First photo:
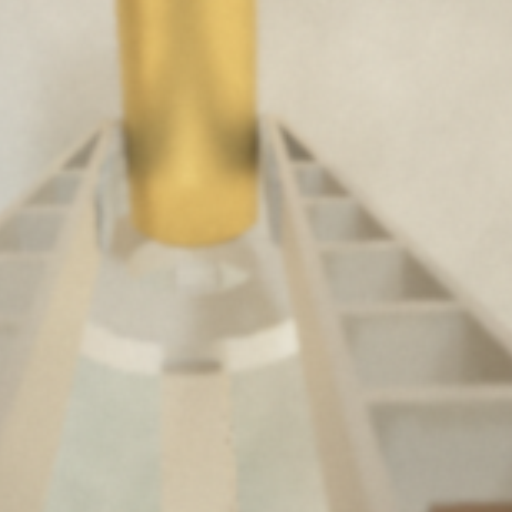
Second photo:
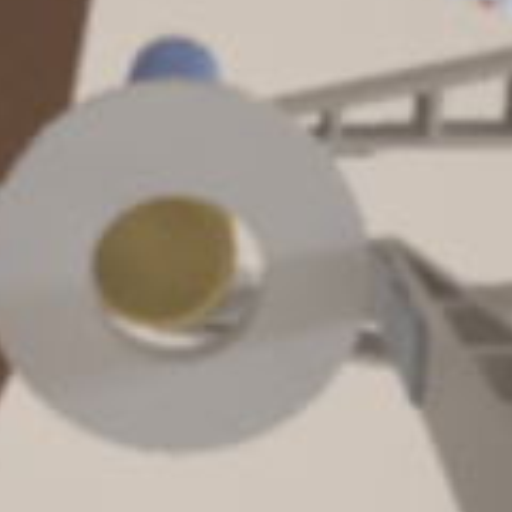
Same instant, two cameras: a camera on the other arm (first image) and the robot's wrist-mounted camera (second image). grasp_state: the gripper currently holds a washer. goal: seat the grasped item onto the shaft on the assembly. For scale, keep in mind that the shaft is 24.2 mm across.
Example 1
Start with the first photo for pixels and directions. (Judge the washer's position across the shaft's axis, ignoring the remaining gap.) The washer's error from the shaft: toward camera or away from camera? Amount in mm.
Toward camera, 3.1 mm.

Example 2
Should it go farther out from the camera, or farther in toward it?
Farther out from the camera, 3.1 mm.

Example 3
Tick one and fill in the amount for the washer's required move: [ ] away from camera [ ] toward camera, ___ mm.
Away from camera, 3.1 mm
